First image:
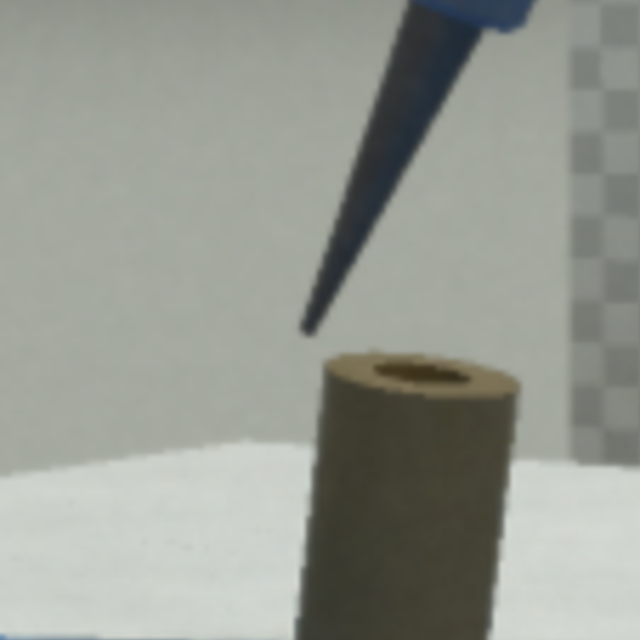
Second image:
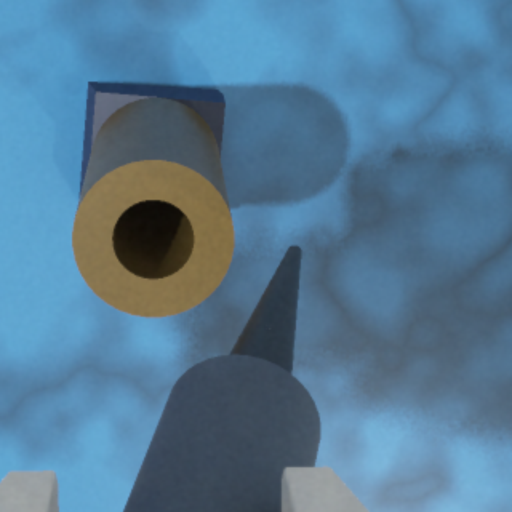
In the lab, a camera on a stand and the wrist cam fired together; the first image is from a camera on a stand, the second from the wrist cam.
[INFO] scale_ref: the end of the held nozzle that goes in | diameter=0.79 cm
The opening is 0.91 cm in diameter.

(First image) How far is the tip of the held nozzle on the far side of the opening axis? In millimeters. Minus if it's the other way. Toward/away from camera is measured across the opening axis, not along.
11

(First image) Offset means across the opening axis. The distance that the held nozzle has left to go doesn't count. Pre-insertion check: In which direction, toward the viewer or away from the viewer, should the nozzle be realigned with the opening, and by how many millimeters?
Toward the viewer, 11 mm

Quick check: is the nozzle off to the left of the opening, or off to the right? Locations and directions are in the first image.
It's off to the left.

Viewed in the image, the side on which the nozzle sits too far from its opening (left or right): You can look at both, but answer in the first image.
Left

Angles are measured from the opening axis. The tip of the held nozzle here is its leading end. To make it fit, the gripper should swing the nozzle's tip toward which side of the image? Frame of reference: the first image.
Right

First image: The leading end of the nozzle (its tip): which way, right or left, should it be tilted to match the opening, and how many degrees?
Right, 17°

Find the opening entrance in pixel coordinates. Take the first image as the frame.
(422,374)

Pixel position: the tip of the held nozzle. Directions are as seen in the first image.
(306,333)

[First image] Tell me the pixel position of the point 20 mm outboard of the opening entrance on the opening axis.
(446,165)

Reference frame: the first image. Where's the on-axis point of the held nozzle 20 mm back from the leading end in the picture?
(389,145)

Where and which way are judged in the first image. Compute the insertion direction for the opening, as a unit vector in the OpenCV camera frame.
[-0.06, 0.98, 0.20]

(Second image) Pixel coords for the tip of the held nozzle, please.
(294,251)

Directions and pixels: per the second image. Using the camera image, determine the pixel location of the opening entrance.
(153,239)

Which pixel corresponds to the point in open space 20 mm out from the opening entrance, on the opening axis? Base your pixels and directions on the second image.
(152,290)

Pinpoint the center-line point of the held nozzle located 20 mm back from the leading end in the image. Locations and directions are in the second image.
(267,339)

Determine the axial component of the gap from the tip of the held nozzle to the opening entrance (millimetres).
0

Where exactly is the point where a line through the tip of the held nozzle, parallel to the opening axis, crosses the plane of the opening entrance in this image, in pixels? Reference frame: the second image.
(294,250)

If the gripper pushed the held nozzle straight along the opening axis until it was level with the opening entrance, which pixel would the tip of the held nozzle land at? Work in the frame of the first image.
(305,337)

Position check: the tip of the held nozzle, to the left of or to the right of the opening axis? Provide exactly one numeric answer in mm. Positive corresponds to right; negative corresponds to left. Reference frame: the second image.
16

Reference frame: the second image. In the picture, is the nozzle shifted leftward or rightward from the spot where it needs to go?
It's shifted rightward.
